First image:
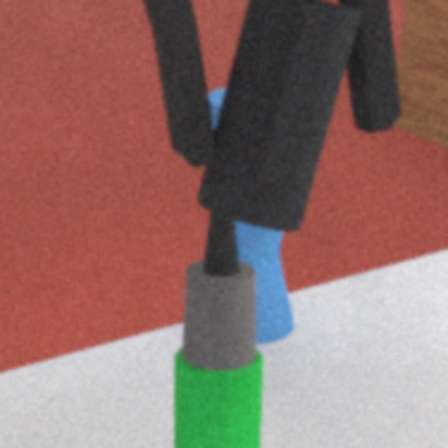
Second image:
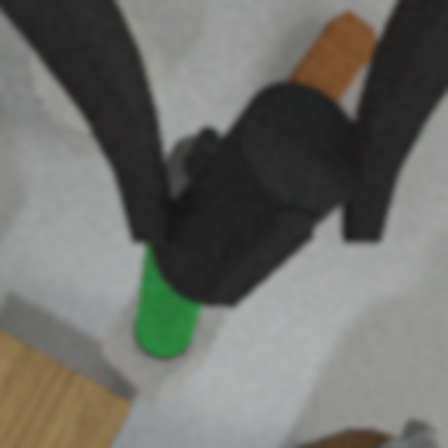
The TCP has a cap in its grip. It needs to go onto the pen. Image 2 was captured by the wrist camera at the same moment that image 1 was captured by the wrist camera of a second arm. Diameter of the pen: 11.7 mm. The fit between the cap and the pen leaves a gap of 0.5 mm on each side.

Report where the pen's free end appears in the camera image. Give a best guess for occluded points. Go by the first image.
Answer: x=222, y=211

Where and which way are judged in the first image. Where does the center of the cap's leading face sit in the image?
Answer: x=248, y=215

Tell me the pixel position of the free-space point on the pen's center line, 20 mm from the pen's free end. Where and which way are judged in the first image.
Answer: x=225, y=80

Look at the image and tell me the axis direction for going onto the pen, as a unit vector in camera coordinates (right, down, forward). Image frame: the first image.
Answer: [-0.04, 0.94, 0.33]

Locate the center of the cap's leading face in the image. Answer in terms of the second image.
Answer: x=202, y=255

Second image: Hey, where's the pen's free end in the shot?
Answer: x=208, y=137

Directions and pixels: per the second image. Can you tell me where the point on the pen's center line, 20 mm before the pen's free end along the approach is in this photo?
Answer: x=226, y=61

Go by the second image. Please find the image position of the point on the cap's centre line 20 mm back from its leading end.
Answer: x=265, y=187

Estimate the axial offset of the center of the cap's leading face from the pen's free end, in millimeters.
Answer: 5.7

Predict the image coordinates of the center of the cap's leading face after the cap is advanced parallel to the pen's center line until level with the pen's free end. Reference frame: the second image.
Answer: x=198, y=269

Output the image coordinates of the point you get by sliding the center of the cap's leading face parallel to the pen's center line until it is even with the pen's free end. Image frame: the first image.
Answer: x=247, y=255

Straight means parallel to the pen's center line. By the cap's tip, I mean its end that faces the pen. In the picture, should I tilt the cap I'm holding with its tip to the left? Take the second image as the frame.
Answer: No

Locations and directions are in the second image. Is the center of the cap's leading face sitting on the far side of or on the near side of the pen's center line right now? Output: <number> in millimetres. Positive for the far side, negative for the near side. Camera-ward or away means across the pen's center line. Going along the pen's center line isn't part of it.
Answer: -19.0

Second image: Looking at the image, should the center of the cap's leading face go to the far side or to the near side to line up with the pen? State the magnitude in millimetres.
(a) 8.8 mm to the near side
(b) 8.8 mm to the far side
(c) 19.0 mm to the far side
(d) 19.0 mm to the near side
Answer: c

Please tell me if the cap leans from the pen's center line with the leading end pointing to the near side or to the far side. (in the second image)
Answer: Near side

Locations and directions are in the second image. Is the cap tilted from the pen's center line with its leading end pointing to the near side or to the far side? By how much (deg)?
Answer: 8° to the near side
